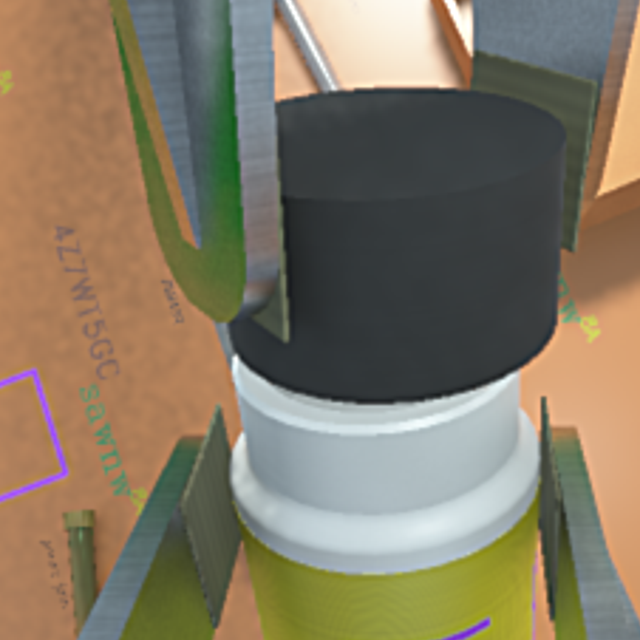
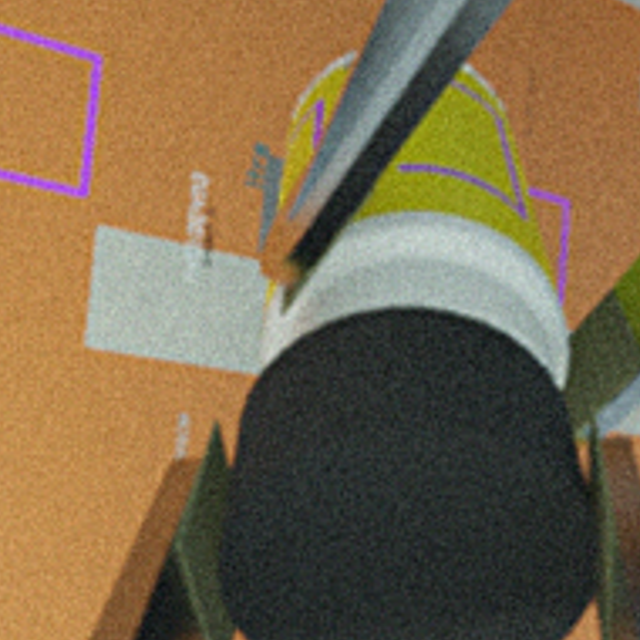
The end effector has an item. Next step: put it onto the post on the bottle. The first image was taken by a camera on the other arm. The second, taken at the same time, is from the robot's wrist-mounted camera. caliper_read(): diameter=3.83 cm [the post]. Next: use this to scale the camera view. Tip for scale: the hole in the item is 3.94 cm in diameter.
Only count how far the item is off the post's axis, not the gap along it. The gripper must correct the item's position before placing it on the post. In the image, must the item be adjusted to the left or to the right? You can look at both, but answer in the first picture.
To the left
